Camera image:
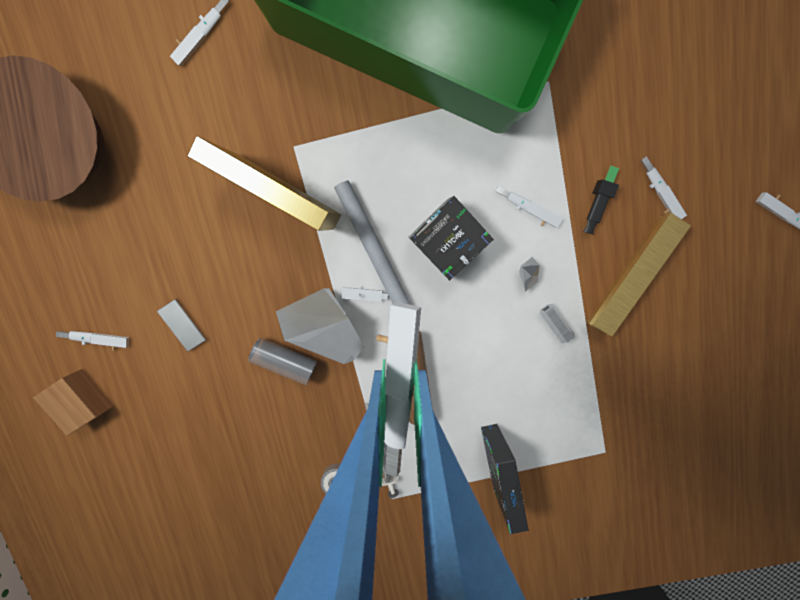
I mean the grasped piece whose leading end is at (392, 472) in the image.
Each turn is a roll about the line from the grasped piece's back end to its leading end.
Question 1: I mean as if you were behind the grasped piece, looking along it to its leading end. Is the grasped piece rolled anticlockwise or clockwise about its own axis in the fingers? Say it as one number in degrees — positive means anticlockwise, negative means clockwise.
-25

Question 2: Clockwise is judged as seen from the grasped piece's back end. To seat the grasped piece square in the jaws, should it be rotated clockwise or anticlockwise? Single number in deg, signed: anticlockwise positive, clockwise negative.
25

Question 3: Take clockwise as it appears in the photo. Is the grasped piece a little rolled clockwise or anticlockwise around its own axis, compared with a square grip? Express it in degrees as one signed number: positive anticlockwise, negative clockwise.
-25

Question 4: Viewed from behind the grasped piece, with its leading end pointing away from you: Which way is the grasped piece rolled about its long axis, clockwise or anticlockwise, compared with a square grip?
Clockwise
